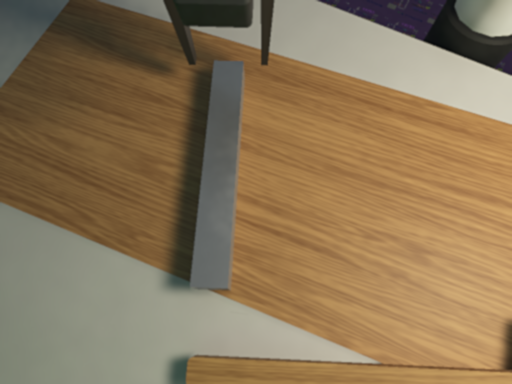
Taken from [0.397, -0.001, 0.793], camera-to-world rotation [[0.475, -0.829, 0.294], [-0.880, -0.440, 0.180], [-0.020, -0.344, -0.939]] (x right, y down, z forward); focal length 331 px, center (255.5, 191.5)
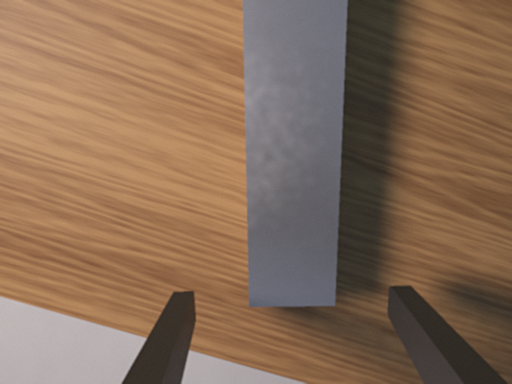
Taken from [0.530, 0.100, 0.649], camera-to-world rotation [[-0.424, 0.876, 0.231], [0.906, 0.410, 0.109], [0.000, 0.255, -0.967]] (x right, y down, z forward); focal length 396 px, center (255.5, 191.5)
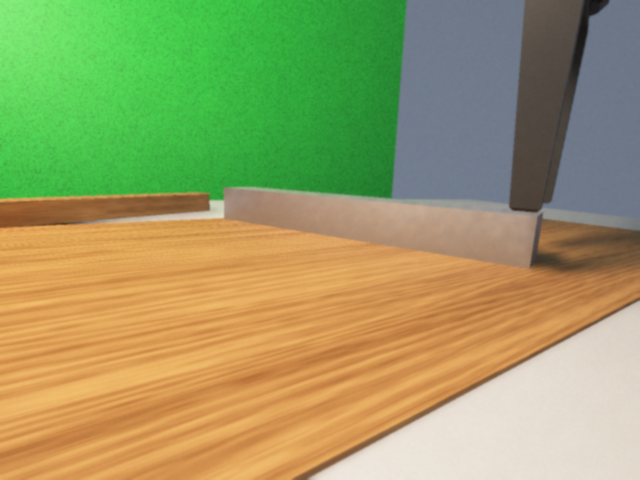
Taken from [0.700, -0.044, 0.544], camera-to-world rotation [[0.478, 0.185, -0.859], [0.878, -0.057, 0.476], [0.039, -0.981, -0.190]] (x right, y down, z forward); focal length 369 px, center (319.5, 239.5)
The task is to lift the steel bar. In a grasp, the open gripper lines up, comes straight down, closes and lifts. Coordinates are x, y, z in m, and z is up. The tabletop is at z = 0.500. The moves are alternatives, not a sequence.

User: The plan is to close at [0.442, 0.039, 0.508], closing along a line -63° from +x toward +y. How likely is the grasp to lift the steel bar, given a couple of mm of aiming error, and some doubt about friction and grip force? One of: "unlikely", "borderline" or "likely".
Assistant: unlikely

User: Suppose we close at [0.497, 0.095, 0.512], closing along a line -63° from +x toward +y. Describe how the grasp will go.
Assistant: It's held firmly, and lifts cleanly.
